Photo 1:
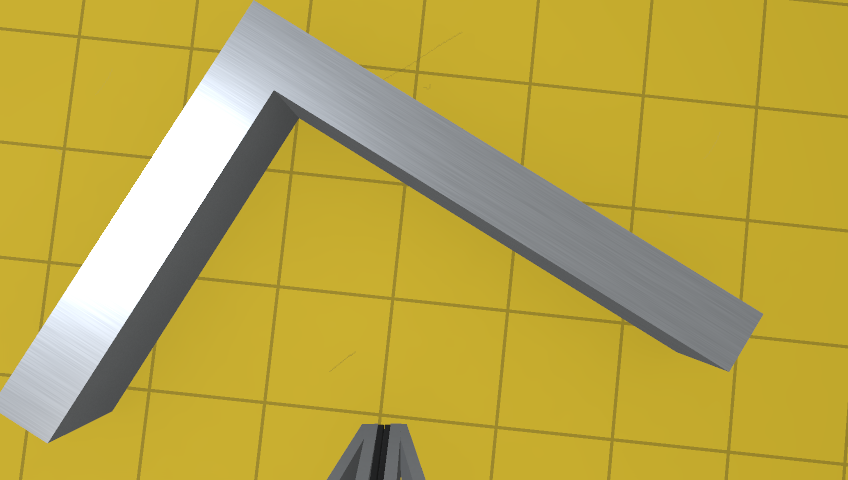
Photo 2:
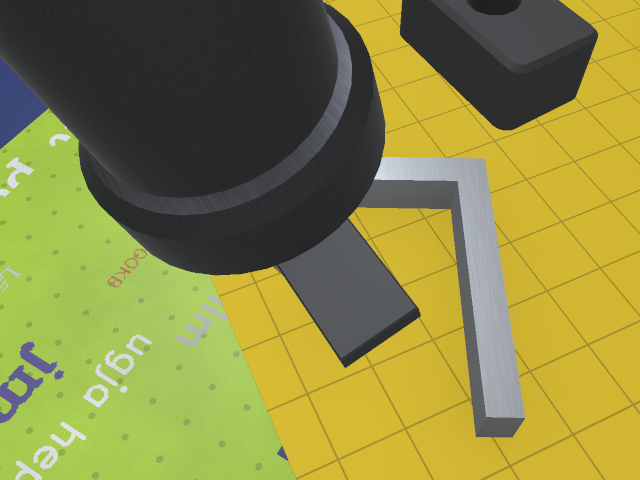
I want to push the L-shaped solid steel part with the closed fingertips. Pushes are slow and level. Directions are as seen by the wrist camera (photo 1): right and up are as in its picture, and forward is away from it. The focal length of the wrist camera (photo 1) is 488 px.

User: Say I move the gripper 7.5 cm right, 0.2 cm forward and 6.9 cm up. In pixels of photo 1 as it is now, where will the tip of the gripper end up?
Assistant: [700, 146]

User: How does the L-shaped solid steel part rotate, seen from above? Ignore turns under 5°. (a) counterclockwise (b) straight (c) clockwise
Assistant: a

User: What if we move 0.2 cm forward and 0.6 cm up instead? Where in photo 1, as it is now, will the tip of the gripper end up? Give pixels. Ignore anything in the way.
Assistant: [385, 413]
